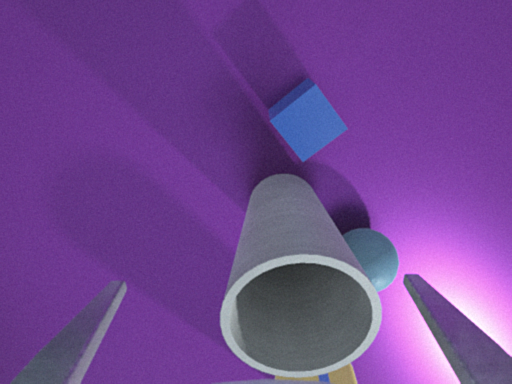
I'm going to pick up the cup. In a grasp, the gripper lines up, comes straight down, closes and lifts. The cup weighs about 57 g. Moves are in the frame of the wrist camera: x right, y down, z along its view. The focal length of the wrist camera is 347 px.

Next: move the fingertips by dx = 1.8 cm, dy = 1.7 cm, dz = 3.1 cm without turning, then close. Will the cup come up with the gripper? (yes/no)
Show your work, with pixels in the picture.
Open fingertips: (196, 305) and (414, 300)
Their height above the table: 9.4 cm
Way in: clear.
The fingers overlap it by 0.9 cm from their tips.
Width at the pads: 6.3 cm
Once gripped, the pads press on it head-on.
Weight: about 57 g
Center of mass: (289, 247), 0.5 cm horizontally from the middle of where it's gripped
The pads can hold that.
Answer: yes

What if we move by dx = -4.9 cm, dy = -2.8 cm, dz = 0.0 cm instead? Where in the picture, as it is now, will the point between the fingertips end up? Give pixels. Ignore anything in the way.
(113, 195)

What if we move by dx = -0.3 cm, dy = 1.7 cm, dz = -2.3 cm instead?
(255, 370)
